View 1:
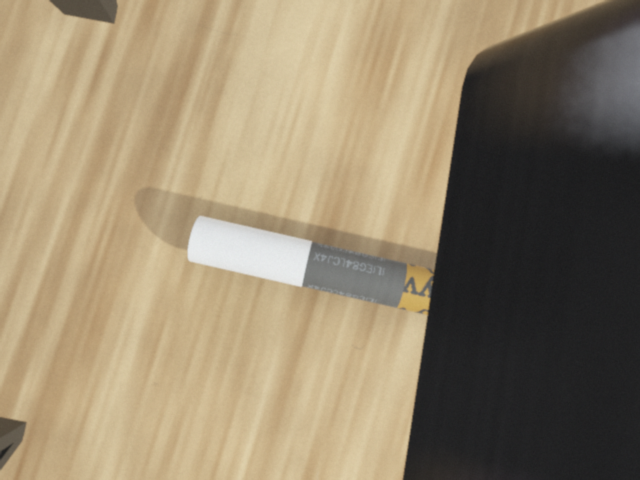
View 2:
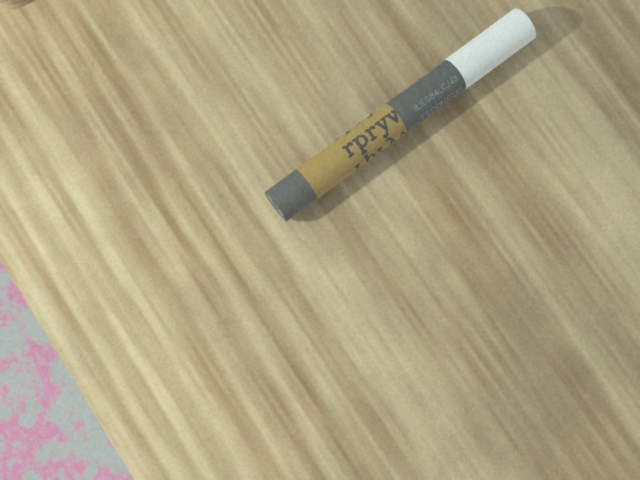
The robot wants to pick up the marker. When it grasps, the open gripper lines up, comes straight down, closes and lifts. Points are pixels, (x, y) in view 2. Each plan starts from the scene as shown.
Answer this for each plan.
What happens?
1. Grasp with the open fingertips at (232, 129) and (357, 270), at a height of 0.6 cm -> It's held firmly, and lifts cleanly.
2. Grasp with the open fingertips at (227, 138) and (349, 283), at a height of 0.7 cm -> It's held firmly, and lifts cleanly.
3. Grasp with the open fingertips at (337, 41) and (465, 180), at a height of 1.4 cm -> It slips out of the fingers as they lift.
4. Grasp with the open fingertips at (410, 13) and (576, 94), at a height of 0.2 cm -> It's held firmly, and lifts cleanly.
